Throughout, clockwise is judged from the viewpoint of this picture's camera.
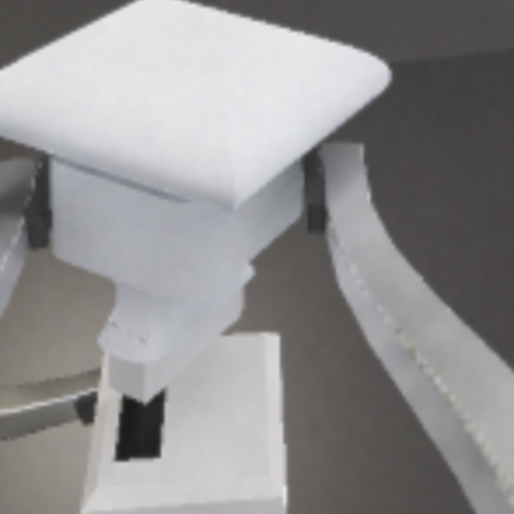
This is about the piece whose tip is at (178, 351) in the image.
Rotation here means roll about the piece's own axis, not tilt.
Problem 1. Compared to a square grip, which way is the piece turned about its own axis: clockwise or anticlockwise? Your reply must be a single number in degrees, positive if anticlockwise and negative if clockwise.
-31

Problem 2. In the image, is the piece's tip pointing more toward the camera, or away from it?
Away
